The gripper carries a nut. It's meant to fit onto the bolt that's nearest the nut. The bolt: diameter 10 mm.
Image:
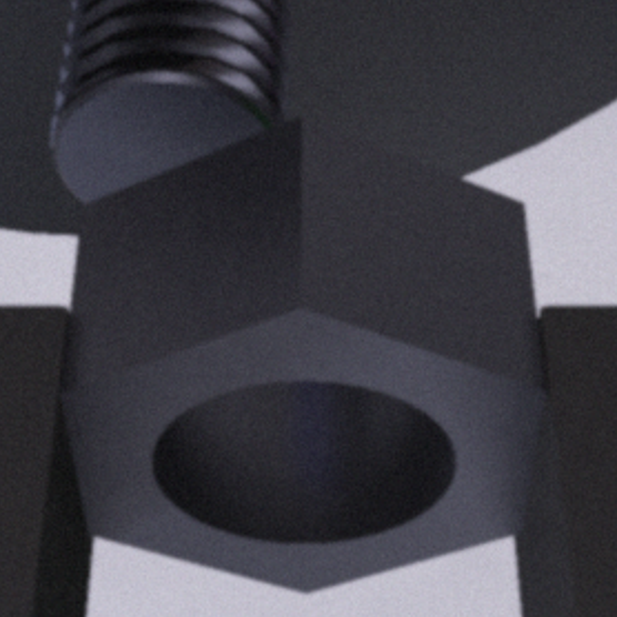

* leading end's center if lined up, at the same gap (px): (154, 285)
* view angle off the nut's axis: 51.8°

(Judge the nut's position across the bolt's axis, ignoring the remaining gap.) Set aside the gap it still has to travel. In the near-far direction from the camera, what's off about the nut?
It's too near the camera.

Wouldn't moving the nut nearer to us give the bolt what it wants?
No
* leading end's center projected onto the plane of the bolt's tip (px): (307, 151)
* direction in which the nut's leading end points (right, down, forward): [0.00, -0.75, 0.66]

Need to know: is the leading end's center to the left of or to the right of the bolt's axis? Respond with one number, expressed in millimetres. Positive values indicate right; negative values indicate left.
+5.7

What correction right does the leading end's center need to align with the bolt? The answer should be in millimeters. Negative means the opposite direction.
-5.7
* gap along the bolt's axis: 6.7 mm
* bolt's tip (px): (167, 161)

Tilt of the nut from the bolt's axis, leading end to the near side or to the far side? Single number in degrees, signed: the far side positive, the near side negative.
-1.5
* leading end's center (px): (304, 276)
